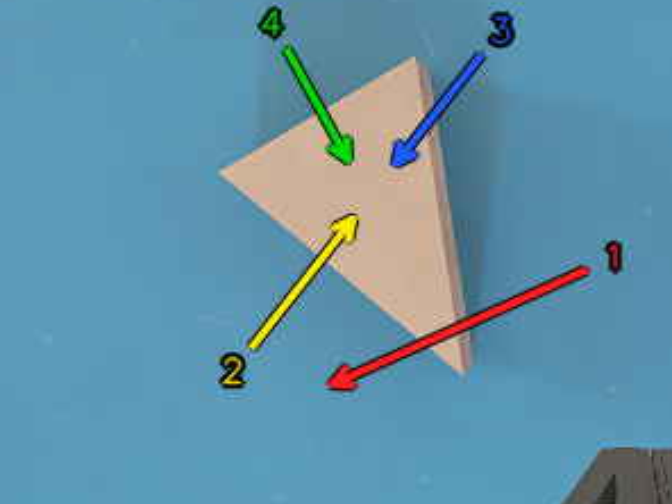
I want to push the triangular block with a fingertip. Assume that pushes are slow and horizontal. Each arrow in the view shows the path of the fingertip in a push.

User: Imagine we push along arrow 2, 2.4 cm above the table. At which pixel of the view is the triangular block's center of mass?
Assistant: (375, 200)

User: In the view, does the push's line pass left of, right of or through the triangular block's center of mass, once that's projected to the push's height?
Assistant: Through it

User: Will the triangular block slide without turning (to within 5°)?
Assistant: Yes.
